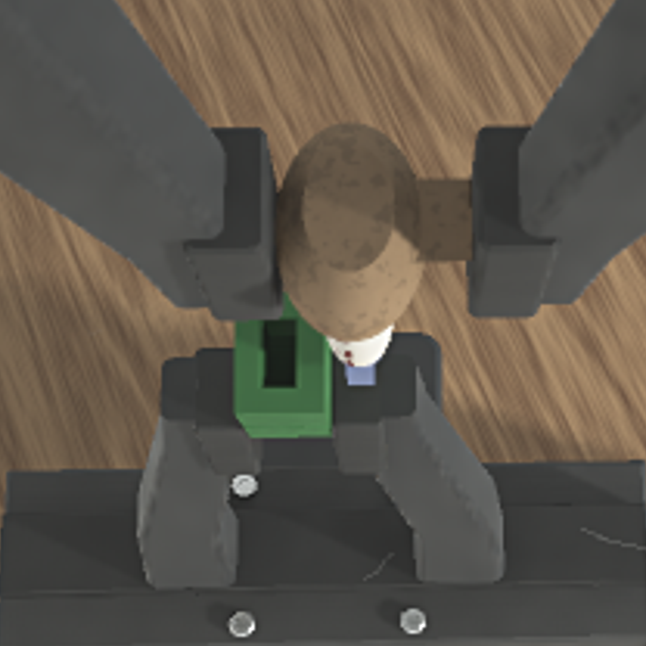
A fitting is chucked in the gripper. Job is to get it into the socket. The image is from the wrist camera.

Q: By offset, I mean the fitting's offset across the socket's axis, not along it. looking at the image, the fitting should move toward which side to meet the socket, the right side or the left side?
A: the left side

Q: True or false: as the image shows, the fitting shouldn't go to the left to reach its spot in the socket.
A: False

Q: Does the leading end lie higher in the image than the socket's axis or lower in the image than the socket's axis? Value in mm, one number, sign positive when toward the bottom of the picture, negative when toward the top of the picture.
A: +0.6

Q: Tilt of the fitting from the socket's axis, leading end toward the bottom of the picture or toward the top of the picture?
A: down

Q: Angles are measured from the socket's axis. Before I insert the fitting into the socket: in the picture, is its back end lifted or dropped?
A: Lifted

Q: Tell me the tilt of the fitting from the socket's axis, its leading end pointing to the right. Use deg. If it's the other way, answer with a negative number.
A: -0.6
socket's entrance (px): (279, 352)
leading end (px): (361, 355)
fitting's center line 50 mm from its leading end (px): (352, 244)
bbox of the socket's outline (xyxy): [262, 319, 296, 385]
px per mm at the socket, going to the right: 7.7
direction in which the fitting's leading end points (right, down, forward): [-0.05, 0.24, 0.97]
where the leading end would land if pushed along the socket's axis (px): (361, 357)
